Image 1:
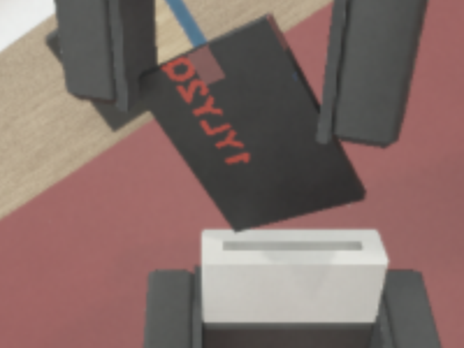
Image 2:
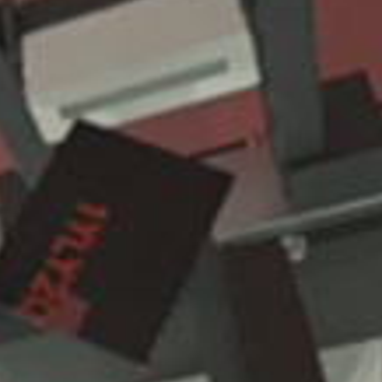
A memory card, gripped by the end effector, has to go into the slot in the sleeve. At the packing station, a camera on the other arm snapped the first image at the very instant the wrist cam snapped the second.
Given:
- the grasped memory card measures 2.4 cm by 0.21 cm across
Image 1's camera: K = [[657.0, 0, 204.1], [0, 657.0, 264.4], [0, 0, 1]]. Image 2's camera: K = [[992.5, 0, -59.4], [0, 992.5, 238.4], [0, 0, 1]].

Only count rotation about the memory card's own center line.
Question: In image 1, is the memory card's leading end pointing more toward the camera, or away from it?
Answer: away
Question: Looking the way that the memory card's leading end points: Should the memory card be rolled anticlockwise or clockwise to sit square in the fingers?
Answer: clockwise
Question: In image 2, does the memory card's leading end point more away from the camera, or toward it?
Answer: away
